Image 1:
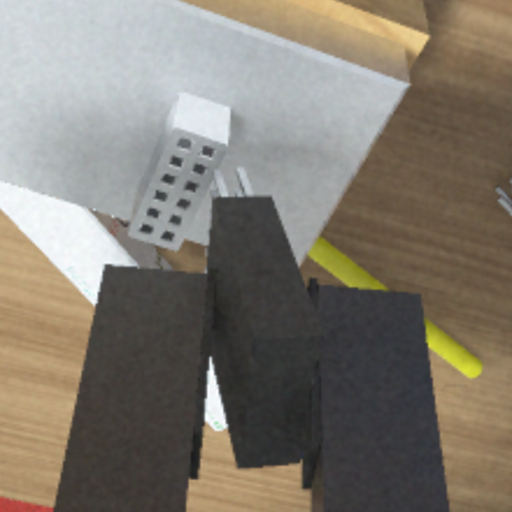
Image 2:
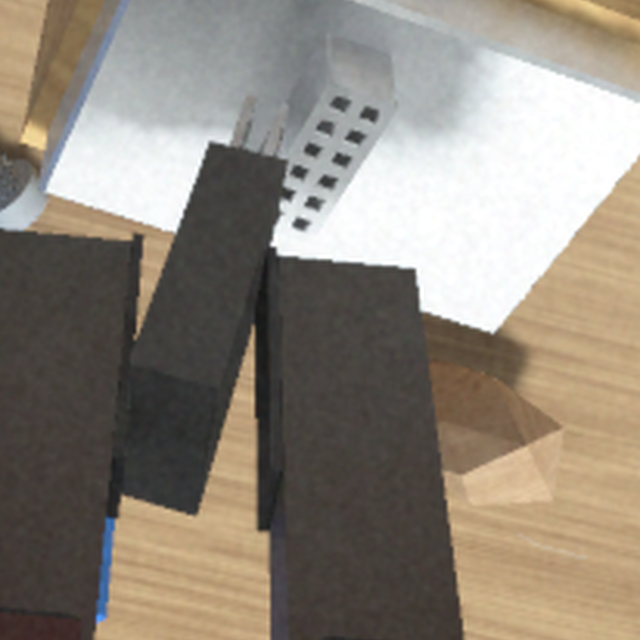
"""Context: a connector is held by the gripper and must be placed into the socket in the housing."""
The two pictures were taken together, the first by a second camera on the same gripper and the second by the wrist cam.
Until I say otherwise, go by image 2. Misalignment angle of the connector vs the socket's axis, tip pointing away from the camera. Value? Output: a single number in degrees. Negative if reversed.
-3

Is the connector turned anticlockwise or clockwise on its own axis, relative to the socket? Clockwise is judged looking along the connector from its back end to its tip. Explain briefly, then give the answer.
Across its tip, its midline runs from (237, 156) to (277, 166)
Matched to the socket, that would run from (238, 152) to (276, 170)
So it's rolled about 16° anticlockwise
Answer: Anticlockwise

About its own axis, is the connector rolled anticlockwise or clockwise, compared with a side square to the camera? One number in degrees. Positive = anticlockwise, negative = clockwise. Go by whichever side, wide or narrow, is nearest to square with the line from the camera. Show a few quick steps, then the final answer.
Across its tip, its midline runs from (237, 156) to (277, 166)
Square to the camera, that would run from (237, 154) to (277, 167)
So it's rolled about 6° anticlockwise
Answer: 6

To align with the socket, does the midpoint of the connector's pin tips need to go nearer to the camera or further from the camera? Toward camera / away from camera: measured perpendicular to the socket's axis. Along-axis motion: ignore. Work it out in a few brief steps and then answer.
Image 2: tip at (257, 161), socket at (319, 167)
Image 1: tip at (223, 221), socket at (176, 192)
Let g be the gap along the axis, d the offset away from image 2's camera, and s the offset to the right in image 2
s ≈ -6.8 mm
In image 2 it looks -1.1 mm out along the axis: 0.65 g + 0.76 d + 0.03 s = -1.1
In image 1 it looks 3.3 mm out along the axis: 0.64 g - 0.75 d + 0.17 s = 3.3
Solving: g = 2.8 mm, d = -3.6 mm
Answer: Further

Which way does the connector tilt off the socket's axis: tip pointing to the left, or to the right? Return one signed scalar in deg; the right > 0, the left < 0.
13

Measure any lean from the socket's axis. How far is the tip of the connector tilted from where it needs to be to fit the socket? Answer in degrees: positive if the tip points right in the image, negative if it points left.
+13°
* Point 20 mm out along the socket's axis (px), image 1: (162, 288)
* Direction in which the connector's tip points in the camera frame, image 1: [-0.18, -0.58, 0.80]
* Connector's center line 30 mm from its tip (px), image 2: (185, 381)
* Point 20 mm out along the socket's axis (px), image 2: (327, 298)
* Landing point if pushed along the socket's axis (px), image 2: (257, 144)
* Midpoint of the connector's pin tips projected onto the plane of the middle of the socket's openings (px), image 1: (224, 209)
